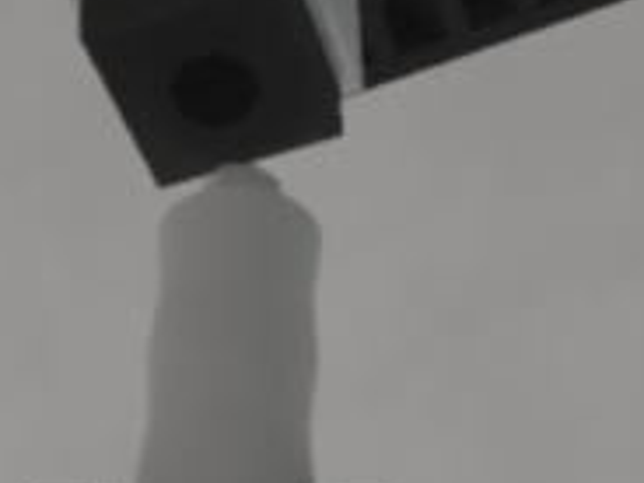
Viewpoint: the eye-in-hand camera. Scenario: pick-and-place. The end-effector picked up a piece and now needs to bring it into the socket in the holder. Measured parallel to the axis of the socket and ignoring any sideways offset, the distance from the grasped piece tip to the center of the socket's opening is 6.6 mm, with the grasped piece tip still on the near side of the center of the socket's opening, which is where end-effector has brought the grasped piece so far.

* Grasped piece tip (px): (242, 192)
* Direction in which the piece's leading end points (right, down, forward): [0.03, -0.86, 0.51]
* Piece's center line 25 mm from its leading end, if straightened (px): (246, 445)
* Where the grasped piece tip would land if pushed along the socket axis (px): (242, 133)
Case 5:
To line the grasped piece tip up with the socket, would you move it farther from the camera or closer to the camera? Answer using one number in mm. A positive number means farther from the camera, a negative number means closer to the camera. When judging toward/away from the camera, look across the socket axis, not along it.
-4.0
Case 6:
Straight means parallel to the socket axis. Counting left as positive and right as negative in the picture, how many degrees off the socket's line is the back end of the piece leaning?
3°
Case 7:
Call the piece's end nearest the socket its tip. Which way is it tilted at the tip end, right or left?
right
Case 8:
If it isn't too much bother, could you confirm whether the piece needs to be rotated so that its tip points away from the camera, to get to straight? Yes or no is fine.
Yes
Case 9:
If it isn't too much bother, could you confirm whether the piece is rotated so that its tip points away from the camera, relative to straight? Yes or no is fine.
No
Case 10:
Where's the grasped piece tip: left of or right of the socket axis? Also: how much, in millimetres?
Right, 2.1 mm
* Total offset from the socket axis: 4.6 mm
